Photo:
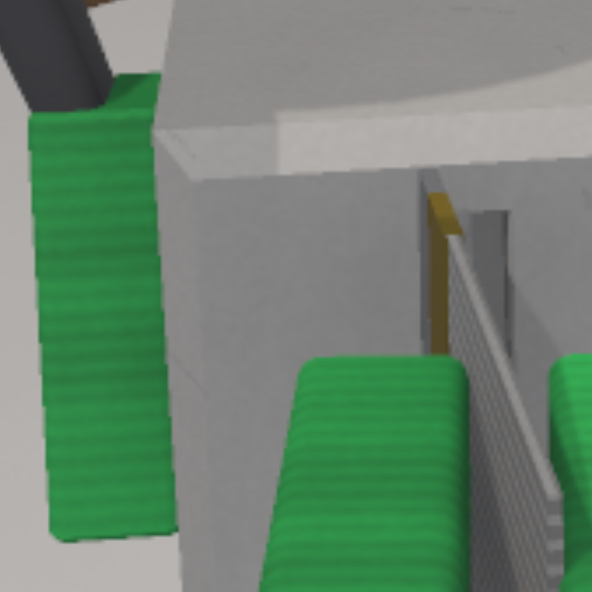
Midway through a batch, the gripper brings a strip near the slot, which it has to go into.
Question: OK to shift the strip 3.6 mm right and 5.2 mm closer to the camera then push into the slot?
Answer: No. That move goes the wrong way. Swing the strip's tail end 5° left, pivoting on its tip. Shift the strip 3.6 mm right and 5.2 mm farther from the camera. Then push it straight in.
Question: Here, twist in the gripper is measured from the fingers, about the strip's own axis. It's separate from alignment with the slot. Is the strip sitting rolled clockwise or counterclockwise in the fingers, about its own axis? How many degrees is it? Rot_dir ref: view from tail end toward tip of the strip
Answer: 0°
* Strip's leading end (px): (430, 339)
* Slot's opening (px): (494, 391)
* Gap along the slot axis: 1.4 mm
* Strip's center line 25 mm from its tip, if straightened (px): (459, 562)
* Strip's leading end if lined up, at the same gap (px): (496, 402)
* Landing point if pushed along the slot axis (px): (429, 329)
